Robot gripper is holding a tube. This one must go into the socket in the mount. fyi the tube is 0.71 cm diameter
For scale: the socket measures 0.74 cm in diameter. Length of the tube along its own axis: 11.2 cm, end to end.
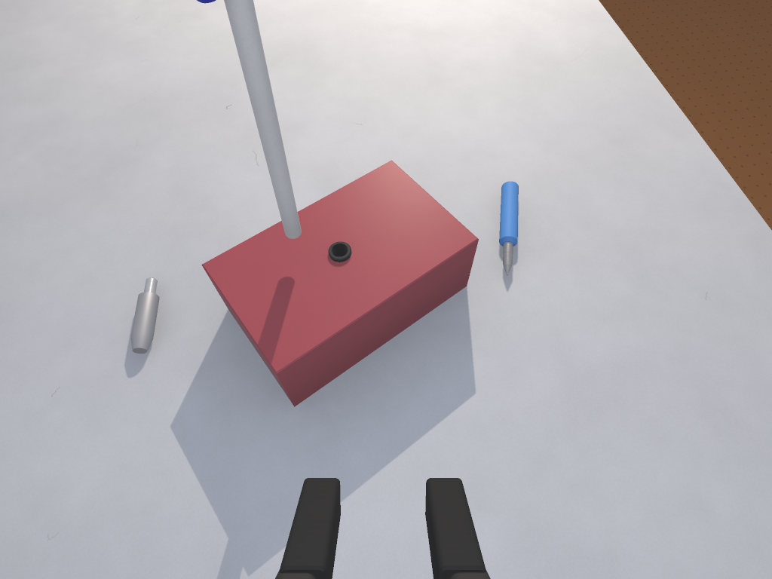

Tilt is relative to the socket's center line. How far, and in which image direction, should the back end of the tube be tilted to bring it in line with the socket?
1.7° to the left
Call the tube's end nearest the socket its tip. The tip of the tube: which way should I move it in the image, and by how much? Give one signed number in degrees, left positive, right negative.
-1.7°
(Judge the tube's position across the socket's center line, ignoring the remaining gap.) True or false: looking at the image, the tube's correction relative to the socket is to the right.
True
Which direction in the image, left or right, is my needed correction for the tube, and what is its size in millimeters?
Right, 18 mm
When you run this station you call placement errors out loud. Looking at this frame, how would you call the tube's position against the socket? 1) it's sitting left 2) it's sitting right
1
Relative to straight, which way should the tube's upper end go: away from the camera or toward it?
Its upper end should go away from the camera.
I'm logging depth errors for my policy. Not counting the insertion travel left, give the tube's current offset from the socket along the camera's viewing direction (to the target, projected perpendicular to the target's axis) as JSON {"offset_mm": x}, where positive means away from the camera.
{"offset_mm": 7}
